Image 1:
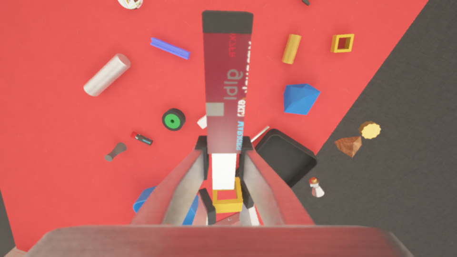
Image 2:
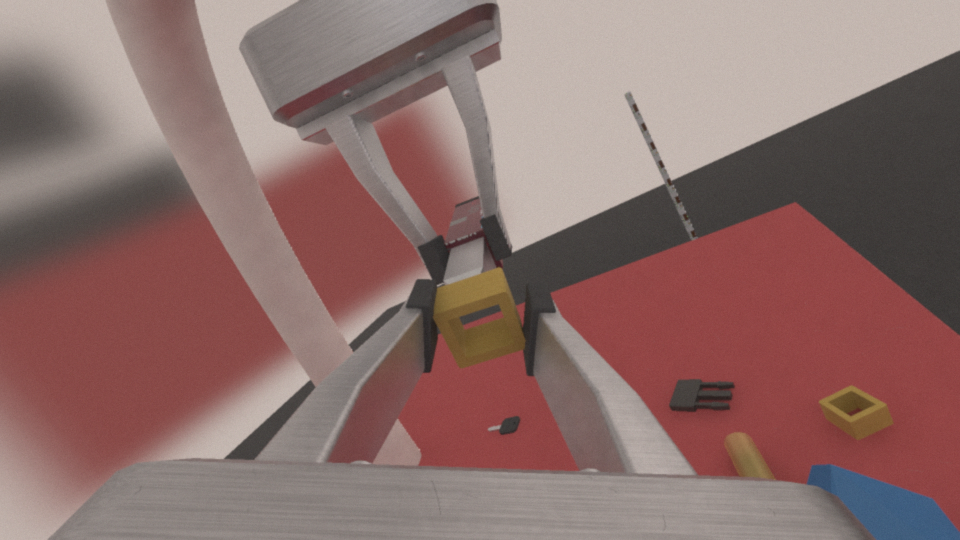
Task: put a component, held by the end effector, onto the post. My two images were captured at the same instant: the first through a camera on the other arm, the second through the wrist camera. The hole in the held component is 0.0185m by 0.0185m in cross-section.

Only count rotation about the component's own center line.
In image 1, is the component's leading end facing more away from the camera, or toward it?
Toward

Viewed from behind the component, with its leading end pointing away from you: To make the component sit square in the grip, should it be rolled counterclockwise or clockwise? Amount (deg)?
20.7 degrees clockwise

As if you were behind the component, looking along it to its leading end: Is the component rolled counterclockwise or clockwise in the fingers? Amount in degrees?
20.7 degrees counterclockwise

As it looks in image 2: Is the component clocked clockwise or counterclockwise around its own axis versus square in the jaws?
Counterclockwise

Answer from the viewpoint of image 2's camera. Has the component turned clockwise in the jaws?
No
